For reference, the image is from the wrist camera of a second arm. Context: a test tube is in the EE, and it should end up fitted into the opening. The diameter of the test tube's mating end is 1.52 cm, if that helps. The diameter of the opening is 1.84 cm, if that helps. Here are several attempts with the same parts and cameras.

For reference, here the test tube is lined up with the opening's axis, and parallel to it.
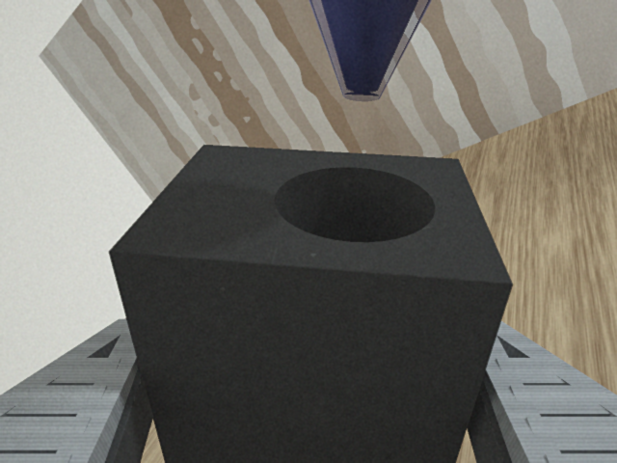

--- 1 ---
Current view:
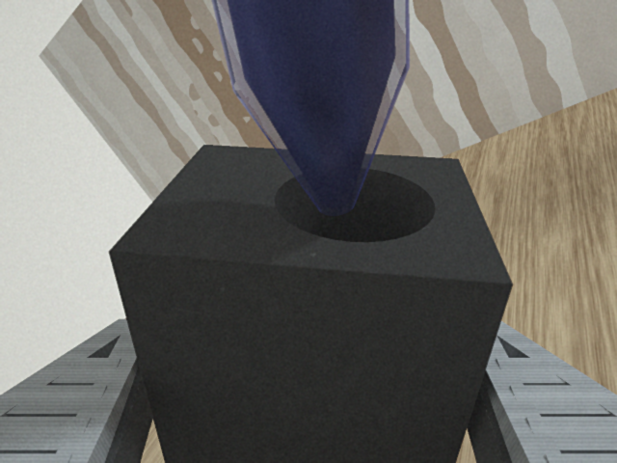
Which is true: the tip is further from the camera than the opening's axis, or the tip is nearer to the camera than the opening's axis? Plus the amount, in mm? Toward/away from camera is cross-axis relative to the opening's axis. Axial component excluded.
Nearer, 5.4 mm

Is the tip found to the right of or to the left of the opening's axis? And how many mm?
Left, 1.9 mm

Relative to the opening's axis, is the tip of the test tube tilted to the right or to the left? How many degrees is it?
Right, 8°

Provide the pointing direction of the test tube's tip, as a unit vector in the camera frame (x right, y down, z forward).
[0.14, 0.80, 0.58]
